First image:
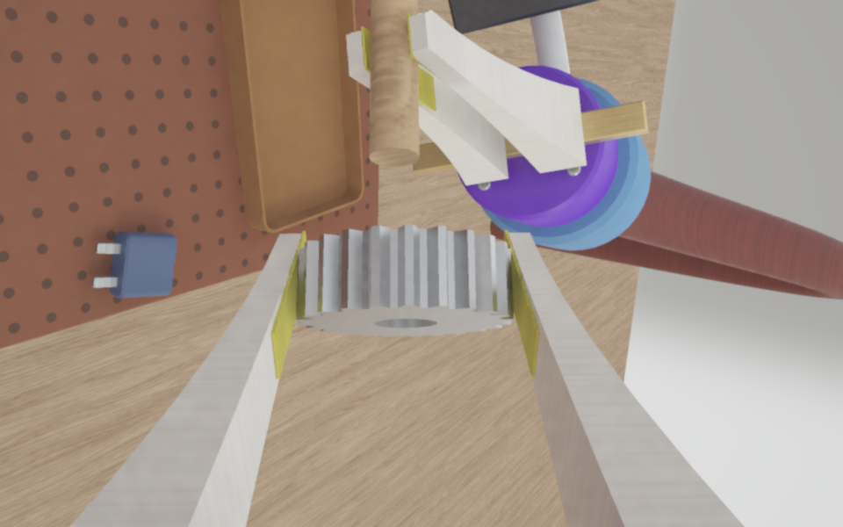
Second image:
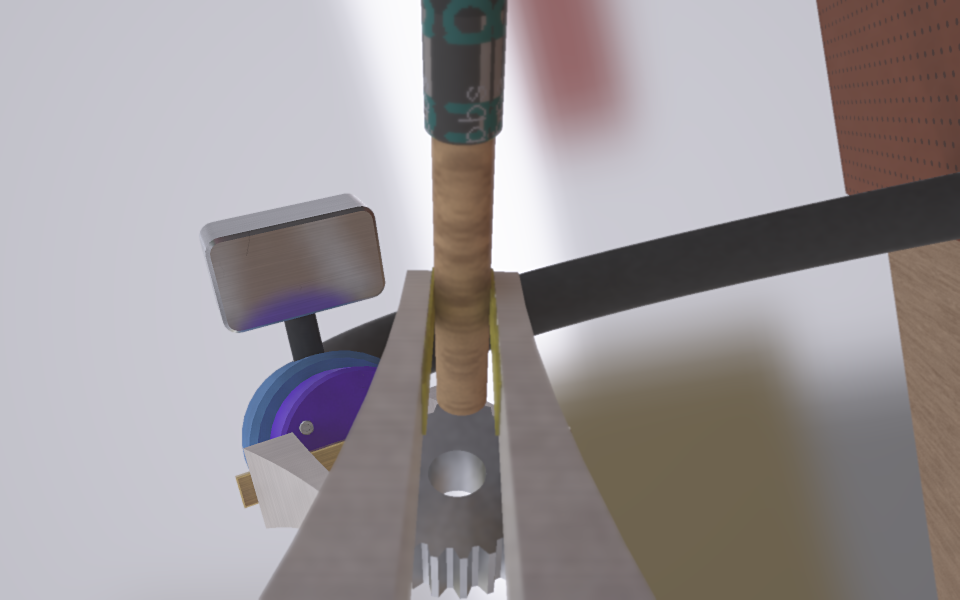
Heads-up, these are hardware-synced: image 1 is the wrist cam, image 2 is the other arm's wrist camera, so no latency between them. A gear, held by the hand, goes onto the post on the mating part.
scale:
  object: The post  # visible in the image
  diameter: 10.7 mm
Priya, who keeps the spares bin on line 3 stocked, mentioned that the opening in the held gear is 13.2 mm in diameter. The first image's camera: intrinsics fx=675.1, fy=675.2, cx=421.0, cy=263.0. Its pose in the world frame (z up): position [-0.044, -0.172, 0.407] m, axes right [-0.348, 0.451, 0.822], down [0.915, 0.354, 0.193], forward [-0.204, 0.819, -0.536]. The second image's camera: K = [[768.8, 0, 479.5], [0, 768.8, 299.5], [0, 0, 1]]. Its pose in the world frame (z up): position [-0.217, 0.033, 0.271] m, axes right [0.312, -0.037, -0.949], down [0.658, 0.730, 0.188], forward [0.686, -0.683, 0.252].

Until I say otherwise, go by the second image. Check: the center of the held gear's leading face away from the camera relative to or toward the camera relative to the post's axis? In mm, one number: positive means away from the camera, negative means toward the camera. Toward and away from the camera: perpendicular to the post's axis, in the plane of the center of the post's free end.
-3
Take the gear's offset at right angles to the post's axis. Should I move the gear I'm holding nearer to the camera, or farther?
I should move it farther.
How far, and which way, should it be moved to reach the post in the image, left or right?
1 mm right
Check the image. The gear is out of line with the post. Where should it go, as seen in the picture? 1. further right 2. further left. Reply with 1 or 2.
1
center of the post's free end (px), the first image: (394, 157)
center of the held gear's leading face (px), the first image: (405, 254)
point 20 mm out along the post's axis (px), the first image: (394, 247)
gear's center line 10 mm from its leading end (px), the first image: (405, 301)
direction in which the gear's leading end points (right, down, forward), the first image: [-0.01, -0.97, 0.23]
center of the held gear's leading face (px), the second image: (457, 472)
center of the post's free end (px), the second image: (461, 397)
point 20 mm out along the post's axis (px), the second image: (461, 459)
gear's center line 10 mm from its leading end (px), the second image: (457, 500)
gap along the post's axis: 21 mm
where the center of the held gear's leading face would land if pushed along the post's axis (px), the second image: (457, 407)
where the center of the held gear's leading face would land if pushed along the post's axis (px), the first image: (404, 161)
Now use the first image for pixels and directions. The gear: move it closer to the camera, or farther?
Closer
